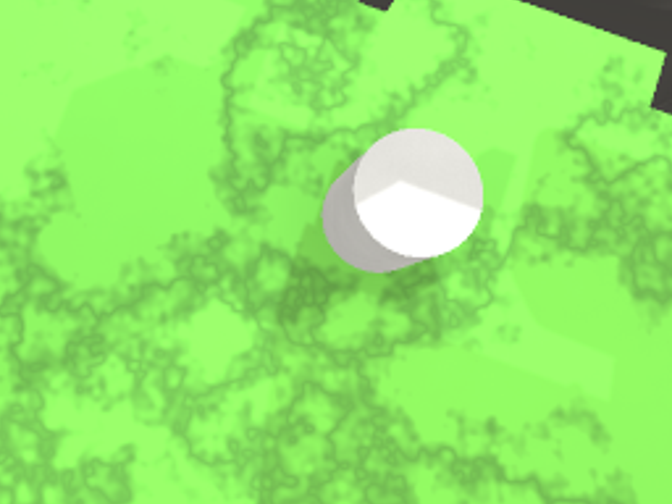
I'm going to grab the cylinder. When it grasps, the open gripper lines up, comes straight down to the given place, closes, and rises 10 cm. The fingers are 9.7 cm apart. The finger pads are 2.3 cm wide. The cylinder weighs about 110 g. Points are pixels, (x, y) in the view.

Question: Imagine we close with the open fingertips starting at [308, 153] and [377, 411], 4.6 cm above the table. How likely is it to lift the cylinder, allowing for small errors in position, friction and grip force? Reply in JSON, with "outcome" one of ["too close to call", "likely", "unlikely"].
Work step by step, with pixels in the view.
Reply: Way in: clear.
The fingers overlap it by 2.6 cm from their tips.
They only catch its edge, so the first finger pushes it aside.
Answer: {"outcome": "unlikely"}
